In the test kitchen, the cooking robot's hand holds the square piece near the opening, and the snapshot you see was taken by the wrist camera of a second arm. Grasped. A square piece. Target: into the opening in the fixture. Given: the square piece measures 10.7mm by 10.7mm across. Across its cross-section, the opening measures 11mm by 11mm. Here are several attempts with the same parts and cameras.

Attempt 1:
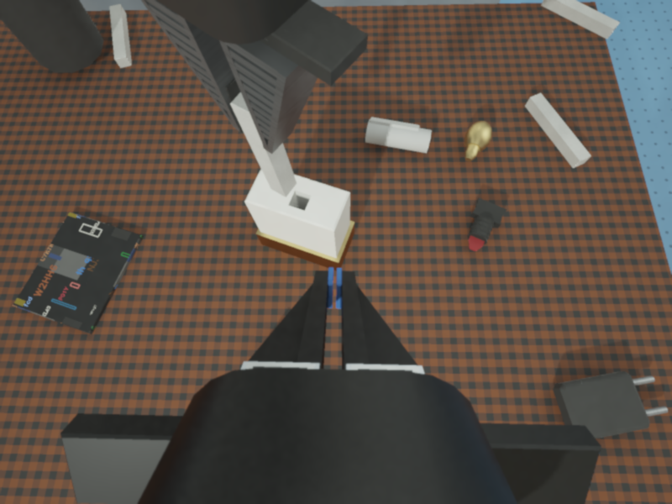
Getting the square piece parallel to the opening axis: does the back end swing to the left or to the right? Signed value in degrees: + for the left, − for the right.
-3.1
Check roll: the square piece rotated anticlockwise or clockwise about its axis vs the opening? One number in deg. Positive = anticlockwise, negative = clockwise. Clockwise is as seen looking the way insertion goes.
-13.1
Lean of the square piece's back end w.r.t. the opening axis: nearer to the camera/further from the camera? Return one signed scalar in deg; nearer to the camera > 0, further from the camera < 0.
-2.5
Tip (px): [284, 186]
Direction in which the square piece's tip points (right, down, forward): [0.09, 0.36, 0.93]

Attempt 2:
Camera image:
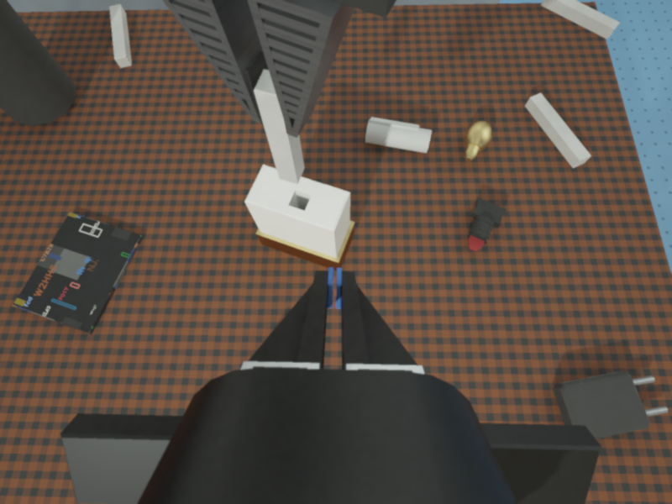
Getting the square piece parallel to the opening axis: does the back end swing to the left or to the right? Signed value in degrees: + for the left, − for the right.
0.8
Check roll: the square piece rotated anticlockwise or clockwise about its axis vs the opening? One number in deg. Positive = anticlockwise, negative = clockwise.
2.8
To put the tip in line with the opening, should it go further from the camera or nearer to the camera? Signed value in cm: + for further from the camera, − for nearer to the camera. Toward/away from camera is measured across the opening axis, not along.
-0.16
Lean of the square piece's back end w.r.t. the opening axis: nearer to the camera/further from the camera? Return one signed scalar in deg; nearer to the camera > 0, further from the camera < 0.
1.5
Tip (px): [292, 173]
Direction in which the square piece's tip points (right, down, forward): [0.01, 0.32, 0.95]

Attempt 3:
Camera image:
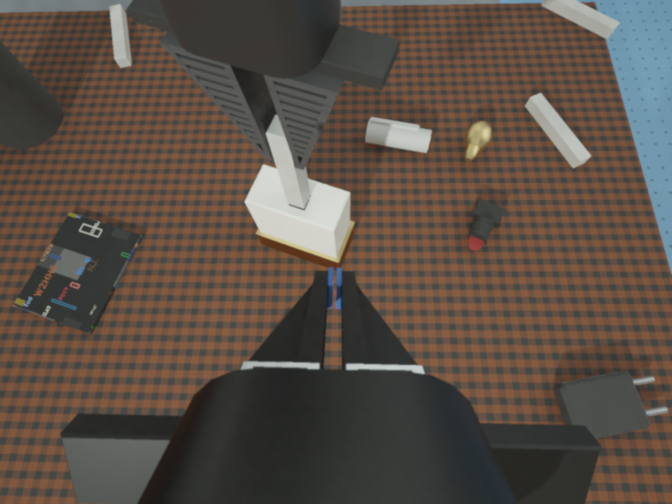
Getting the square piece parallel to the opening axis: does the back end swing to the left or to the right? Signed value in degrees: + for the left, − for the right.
0.0
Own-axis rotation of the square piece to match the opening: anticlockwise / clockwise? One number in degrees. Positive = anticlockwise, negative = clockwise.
0.0
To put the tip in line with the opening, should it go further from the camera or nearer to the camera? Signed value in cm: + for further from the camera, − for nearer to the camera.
0.00
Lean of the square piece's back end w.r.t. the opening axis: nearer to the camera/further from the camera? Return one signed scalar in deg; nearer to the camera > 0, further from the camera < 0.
0.0
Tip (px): [299, 198]
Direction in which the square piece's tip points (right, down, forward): [0.03, 0.34, 0.94]

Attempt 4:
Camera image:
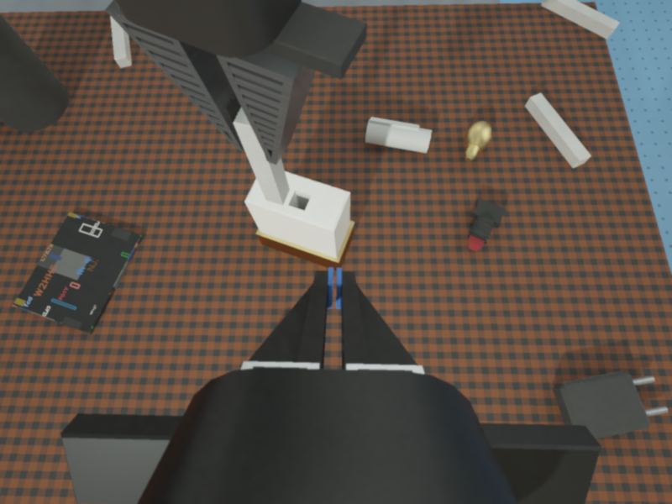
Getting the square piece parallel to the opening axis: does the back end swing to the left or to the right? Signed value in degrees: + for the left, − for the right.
0.0
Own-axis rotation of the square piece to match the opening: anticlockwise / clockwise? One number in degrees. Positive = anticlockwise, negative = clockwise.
-2.4
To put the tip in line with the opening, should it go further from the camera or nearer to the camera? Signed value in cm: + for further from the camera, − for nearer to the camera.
0.14
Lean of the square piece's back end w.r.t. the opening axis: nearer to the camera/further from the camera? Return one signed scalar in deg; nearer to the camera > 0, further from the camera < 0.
0.0
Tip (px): [277, 195]
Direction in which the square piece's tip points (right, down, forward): [0.03, 0.34, 0.94]

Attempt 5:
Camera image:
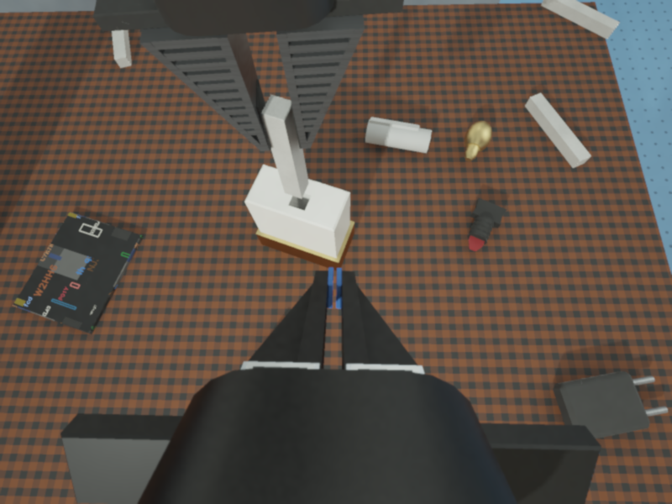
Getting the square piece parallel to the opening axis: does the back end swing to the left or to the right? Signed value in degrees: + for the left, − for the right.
0.2
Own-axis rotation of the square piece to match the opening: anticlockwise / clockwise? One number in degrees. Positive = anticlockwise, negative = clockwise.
0.0
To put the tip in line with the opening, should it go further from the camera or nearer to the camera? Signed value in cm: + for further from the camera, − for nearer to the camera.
-0.01
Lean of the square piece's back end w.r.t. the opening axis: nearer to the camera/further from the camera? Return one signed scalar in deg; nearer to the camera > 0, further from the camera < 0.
0.1
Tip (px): [296, 188]
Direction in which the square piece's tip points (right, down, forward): [0.03, 0.34, 0.94]

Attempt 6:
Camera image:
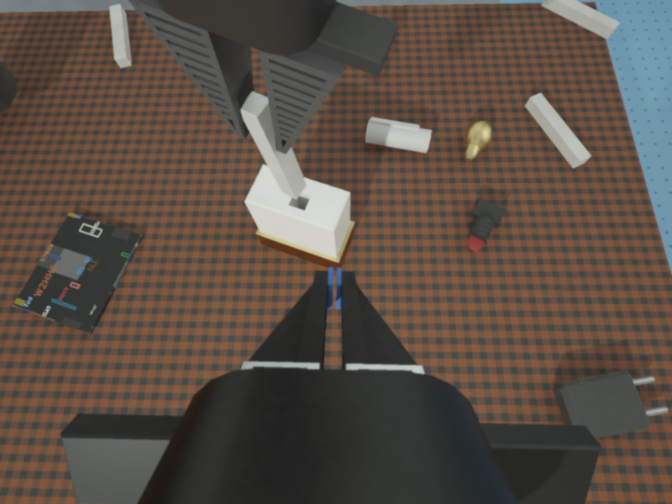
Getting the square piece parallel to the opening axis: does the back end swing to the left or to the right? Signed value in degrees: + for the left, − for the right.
-6.1
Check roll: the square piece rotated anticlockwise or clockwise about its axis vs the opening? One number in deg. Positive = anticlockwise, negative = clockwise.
-12.2
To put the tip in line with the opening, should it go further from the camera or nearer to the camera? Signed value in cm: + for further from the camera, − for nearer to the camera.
-0.06
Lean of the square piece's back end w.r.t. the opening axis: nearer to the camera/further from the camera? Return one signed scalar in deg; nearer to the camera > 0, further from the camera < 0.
-4.2
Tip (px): [294, 189]
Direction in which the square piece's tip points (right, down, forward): [0.15, 0.38, 0.91]

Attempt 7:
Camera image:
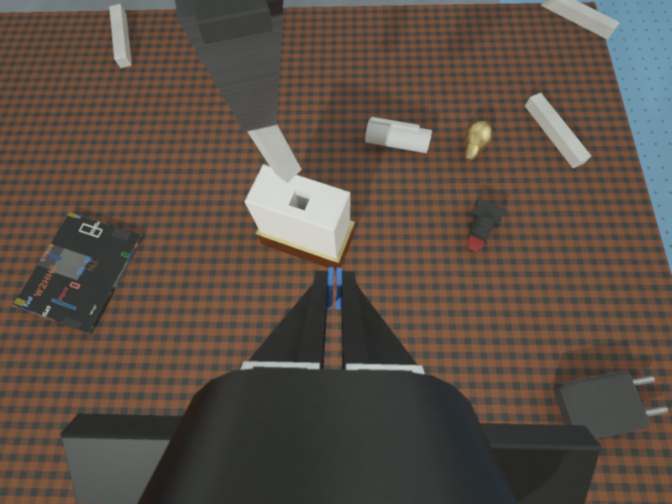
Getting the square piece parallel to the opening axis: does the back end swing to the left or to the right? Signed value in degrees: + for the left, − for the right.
-10.7
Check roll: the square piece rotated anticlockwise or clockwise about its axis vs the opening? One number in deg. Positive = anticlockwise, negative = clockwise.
-23.5
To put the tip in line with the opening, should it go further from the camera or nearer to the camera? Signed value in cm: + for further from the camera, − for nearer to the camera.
-0.17
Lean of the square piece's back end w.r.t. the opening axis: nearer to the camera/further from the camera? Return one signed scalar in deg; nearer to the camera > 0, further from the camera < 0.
-7.4
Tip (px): [288, 172]
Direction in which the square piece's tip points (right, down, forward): [0.24, 0.40, 0.88]

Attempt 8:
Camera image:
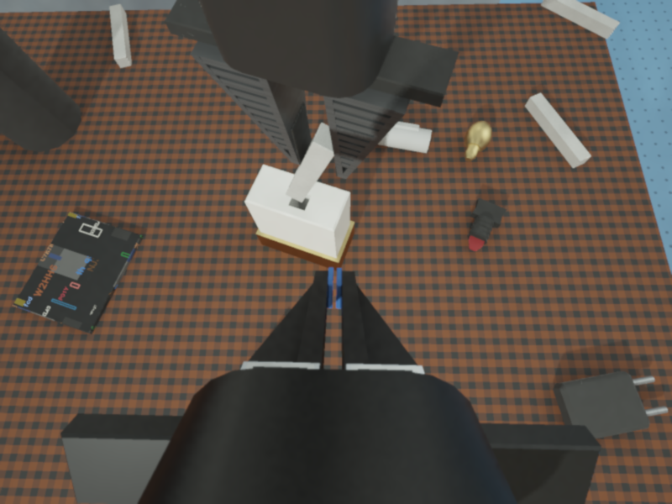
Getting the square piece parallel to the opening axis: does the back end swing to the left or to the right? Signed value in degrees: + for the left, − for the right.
15.6
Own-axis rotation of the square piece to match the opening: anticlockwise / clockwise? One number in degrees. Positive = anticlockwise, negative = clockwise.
-0.3
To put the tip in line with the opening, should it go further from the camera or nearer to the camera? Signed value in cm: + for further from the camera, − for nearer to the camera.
-0.16
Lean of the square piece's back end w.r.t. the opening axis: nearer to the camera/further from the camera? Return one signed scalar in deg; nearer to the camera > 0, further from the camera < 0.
13.0
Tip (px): [296, 191]
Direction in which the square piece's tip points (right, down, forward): [-0.29, 0.19, 0.94]
